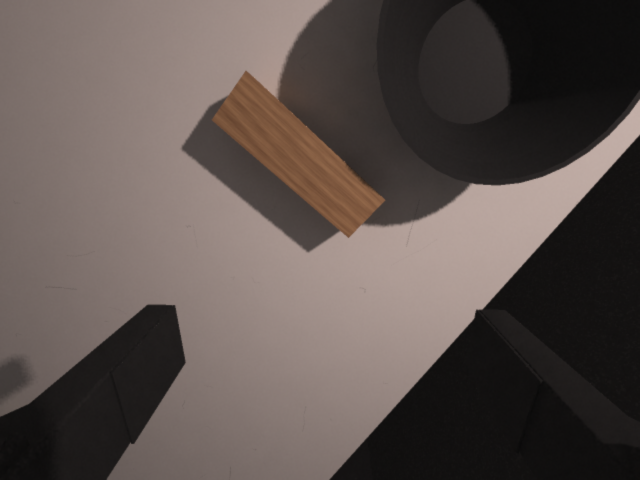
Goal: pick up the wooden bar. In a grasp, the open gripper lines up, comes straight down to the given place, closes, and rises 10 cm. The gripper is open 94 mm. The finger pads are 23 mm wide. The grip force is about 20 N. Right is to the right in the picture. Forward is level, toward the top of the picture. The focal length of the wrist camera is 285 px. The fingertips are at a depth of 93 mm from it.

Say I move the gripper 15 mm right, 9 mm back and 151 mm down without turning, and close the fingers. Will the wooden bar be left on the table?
Yes

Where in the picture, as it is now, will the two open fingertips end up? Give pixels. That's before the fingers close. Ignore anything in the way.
[286, 229] and [399, 230]
